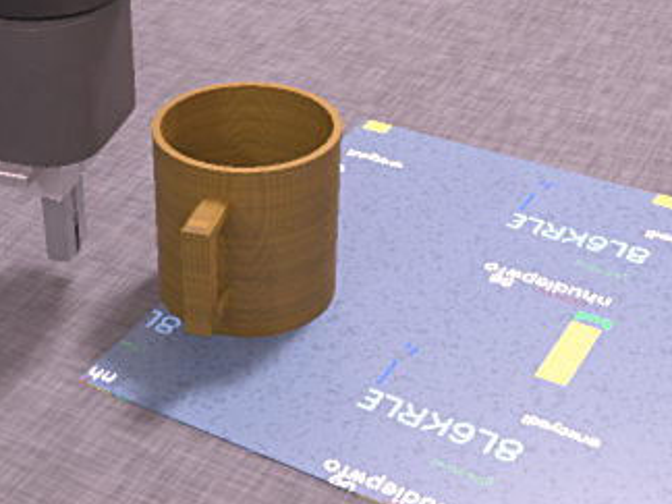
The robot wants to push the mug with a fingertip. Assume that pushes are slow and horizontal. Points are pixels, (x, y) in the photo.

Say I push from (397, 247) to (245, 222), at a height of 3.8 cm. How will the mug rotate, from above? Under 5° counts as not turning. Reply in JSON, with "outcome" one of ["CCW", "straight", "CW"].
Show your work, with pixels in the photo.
In the photo, it goes mostly left.
The center of mass is at (242, 226).
The push's line passes through the center of mass.
Pushing left, through the center of mass, slides it with almost no turn.
Answer: {"outcome": "straight"}
